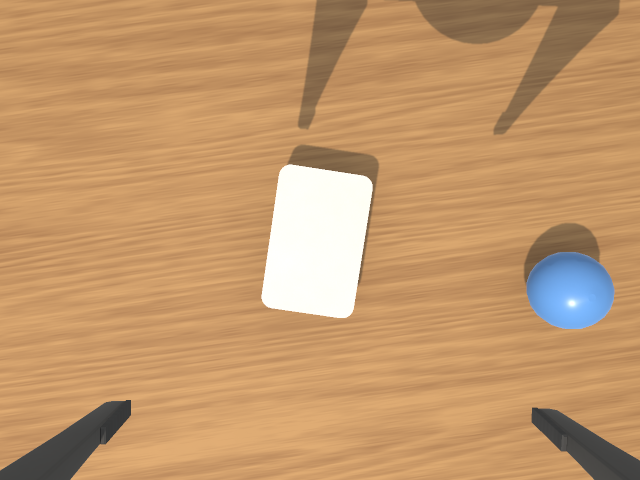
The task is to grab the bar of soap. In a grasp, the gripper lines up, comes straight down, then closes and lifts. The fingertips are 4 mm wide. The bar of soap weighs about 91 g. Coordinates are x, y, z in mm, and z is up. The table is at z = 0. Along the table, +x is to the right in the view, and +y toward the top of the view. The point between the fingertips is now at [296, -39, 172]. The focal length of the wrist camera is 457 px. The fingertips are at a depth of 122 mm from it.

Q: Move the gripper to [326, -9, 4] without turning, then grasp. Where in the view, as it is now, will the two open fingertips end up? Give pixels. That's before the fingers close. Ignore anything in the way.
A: [284, 244] and [453, 248]

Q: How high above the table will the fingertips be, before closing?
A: 4 mm

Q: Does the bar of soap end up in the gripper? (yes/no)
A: no

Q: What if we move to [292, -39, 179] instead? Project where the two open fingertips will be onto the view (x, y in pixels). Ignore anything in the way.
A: [105, 419] and [529, 426]
